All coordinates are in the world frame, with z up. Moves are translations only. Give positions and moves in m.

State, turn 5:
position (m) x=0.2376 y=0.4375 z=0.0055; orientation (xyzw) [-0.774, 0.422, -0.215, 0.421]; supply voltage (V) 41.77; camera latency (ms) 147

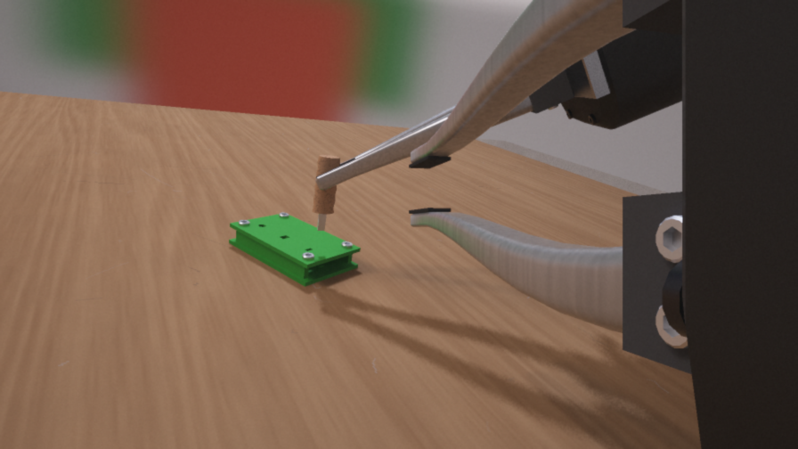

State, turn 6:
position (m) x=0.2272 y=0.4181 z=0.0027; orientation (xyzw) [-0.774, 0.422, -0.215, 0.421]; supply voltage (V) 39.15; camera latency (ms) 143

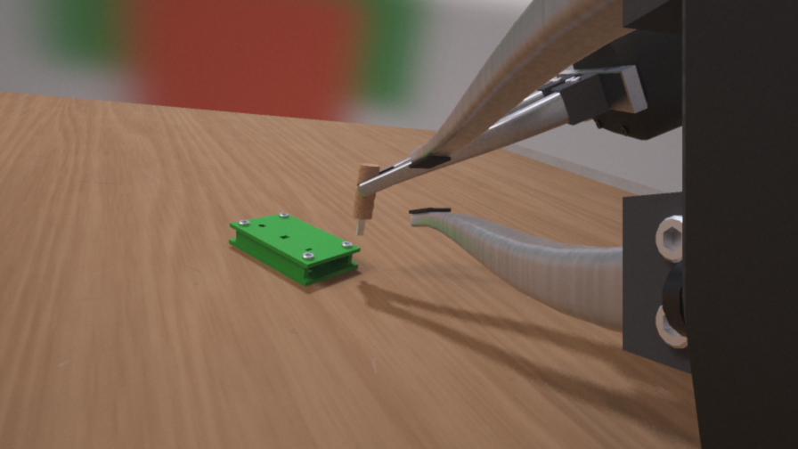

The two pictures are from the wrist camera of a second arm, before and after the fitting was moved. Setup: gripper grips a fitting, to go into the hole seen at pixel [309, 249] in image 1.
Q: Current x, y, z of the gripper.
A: x=0.2272 y=0.4181 z=0.0027
